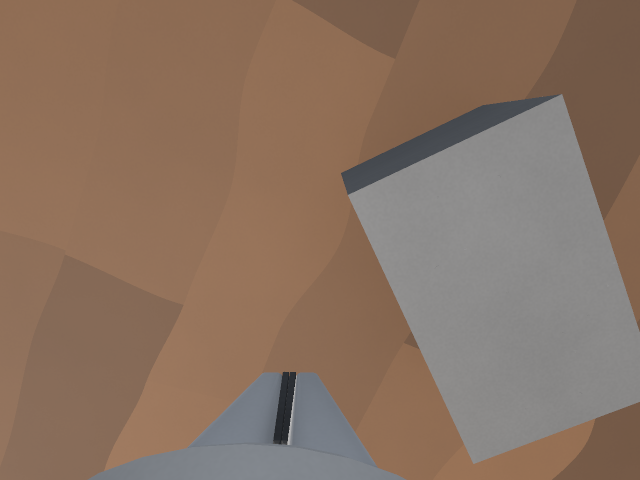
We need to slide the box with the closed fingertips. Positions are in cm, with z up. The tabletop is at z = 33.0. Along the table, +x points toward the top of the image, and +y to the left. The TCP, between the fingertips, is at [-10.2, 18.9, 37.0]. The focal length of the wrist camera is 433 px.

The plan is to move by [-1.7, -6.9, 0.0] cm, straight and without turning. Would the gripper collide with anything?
Yes.

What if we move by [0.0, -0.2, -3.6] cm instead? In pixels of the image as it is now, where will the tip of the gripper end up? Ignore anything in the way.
[303, 325]

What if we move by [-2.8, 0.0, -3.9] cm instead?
[299, 389]

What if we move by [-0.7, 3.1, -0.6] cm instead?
[186, 390]

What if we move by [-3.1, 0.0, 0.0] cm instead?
[291, 477]
